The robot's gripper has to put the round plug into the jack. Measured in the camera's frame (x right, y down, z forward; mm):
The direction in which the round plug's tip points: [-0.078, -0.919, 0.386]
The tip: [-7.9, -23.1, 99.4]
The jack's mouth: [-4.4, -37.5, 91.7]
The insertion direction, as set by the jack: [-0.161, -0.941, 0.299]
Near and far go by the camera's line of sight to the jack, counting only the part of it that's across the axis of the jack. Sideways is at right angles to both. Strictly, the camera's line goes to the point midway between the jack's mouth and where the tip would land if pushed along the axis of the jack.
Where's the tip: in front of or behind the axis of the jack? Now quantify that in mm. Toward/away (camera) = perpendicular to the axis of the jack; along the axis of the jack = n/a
11.4 mm behind

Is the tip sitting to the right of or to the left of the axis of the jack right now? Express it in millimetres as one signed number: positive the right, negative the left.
-5.7

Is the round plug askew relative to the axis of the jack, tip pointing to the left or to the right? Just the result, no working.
Right

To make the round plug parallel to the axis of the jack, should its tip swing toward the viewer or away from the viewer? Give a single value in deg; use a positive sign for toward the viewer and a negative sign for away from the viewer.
5
